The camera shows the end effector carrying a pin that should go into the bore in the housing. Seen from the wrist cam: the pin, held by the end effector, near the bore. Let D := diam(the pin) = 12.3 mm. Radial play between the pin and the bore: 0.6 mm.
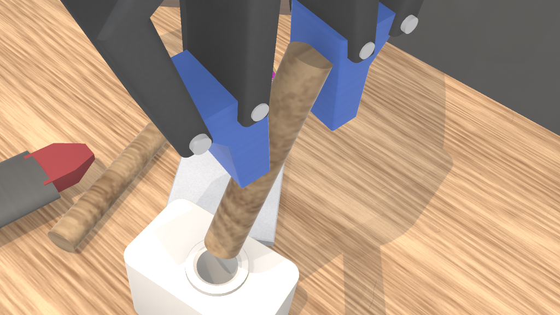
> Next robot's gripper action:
Swing the pin's back end 15° left and 11° towards the camera, pivoting on its tip. Shift the pin 1.2 mm left and 4.6 mm towards the camera. Then slide it straight in.
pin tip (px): (222, 244)
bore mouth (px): (217, 263)
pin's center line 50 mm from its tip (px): (278, 124)
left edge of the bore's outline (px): (196, 262)
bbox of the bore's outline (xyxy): [196, 245, 238, 282]
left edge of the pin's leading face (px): (204, 239)
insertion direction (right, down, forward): [-0.12, 0.66, 0.75]
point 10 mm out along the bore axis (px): (218, 247)
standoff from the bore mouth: 4.6 mm
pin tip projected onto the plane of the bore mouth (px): (221, 251)
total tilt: 19°
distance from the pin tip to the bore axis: 4.7 mm
